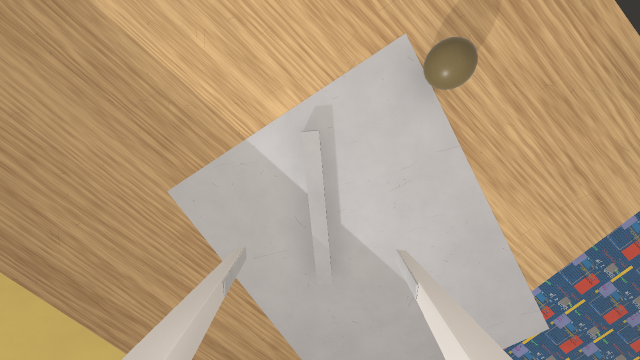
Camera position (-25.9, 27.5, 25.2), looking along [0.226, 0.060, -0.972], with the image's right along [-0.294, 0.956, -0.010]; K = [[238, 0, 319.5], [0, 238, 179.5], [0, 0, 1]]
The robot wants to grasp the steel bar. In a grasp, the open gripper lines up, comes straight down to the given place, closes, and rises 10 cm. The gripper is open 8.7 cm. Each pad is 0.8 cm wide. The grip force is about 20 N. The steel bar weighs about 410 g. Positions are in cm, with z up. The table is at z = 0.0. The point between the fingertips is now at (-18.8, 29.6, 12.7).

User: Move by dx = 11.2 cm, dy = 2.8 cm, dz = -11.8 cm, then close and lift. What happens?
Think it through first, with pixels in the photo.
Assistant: Open fingertips: (279, 287) and (353, 288)
Their height above the table: 0.9 cm
Way in: clear.
Between the pads: nothing. They close 0.7 cm to the side of it.
Answer: The fingers miss it, and close on air.

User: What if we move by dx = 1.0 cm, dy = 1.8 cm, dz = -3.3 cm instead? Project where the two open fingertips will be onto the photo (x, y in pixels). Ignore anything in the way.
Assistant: (280, 247) and (399, 249)

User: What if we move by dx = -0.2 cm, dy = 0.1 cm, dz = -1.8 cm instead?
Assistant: (257, 235) and (389, 237)
